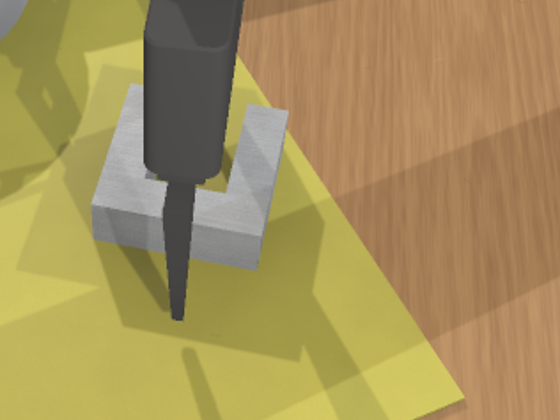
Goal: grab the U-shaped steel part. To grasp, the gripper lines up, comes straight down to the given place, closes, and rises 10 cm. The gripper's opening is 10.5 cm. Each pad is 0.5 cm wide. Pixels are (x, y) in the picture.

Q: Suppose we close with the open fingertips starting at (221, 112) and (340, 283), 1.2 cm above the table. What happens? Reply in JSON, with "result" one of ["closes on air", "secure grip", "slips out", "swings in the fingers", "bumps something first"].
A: {"result": "swings in the fingers"}
